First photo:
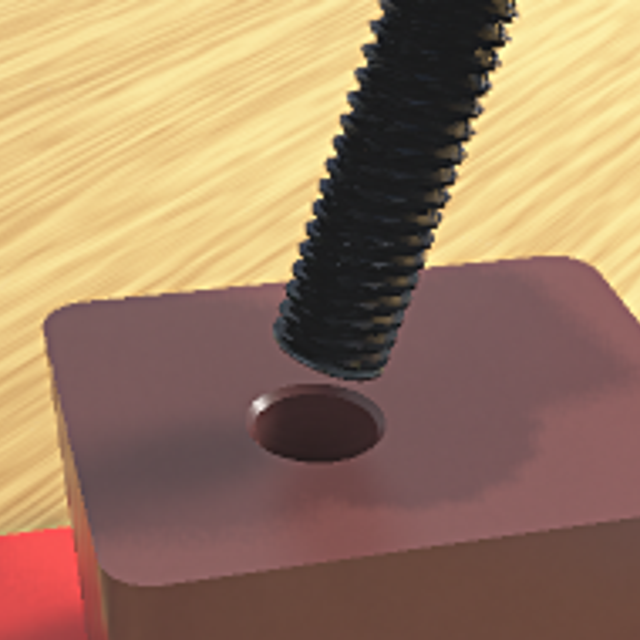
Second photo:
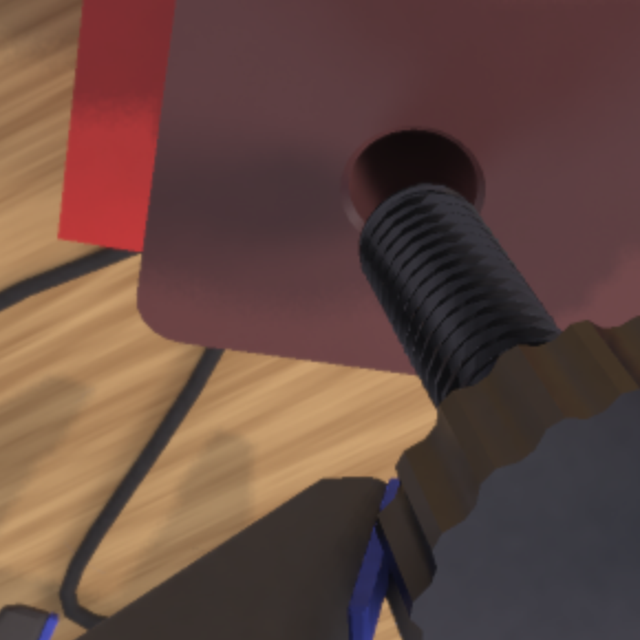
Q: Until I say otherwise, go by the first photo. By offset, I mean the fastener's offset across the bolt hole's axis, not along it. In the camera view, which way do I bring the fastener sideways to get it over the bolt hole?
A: To the left
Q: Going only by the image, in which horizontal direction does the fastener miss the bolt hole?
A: Rightward
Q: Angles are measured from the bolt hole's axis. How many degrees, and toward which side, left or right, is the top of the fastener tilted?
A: 17.2 degrees, right
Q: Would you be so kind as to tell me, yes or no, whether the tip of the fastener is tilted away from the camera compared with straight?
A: No
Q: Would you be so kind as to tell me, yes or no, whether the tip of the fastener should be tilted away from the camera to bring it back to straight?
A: Yes
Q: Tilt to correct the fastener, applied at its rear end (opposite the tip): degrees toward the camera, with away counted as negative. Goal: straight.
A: 8.7°
